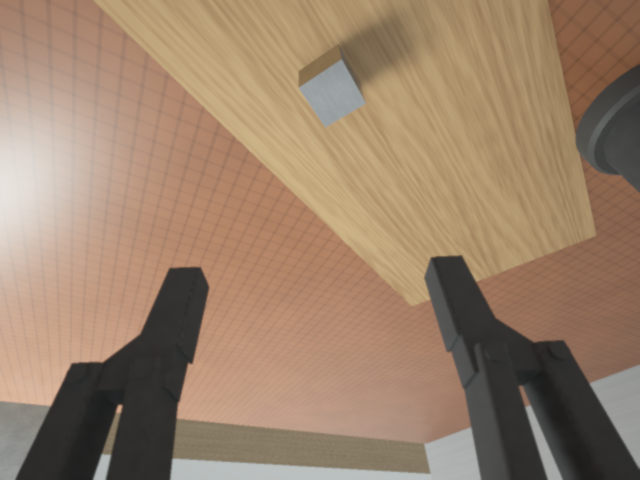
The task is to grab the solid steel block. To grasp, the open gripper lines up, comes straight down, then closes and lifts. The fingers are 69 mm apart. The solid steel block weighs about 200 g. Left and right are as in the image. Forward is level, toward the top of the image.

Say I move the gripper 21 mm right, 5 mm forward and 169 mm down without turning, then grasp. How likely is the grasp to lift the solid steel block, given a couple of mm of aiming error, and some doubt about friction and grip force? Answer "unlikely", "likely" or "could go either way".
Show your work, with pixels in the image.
Open fingertips: [286, 56] and [394, 53]
Their height above the table: 6 mm
Way in: clear.
The fingers overlap it by 20 mm from their tips.
They meet a corner or a slope.
That's too steep for friction to hold.
Answer: unlikely

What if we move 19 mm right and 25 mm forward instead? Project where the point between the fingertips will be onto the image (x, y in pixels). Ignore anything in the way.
[388, 211]

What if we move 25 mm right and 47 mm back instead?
[377, 340]

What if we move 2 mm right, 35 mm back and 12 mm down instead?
[322, 300]

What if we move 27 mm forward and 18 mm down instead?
[314, 167]

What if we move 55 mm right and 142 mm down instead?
[400, 80]

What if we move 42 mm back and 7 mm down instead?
[316, 320]

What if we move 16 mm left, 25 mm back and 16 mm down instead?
[275, 279]
